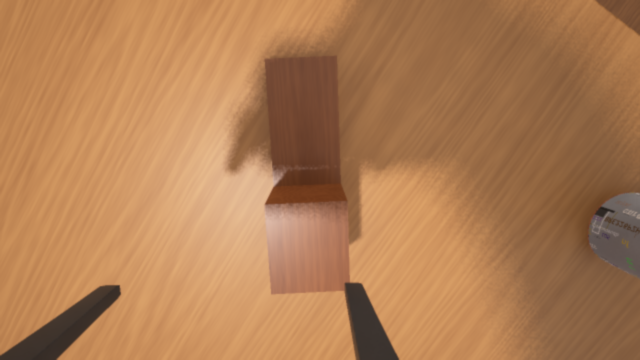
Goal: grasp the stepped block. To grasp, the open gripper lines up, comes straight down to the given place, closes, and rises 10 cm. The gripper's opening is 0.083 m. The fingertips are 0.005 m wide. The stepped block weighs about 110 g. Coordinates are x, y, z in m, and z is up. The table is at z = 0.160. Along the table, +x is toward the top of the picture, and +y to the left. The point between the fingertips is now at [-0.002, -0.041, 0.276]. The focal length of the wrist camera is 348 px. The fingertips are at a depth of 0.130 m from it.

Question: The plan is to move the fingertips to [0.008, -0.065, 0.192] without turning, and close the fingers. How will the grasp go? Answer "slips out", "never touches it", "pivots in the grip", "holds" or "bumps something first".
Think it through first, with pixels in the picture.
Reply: Open fingertips: [235, 203] and [373, 202]
Their height above the table: 0.032 m
Way in: clear.
The fingers overlap it by 0.026 m from their tips.
Width at the pads: 0.043 m
Once gripped, the pads press on it head-on.
Weight: about 110 g
Center of mass: [307, 202], 0.002 m horizontally from the middle of where it's gripped
The pads can hold that.
Answer: holds

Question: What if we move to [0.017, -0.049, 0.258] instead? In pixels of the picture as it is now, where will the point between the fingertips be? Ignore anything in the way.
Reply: [259, 223]

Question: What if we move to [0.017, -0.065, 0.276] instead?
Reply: [297, 241]

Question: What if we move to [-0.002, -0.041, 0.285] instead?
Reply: [226, 302]

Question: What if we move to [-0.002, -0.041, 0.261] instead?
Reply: [241, 270]

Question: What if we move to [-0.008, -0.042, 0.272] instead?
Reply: [239, 298]

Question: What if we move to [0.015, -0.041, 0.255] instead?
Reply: [242, 227]

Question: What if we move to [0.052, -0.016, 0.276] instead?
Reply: [153, 145]

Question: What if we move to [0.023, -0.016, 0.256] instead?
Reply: [180, 210]
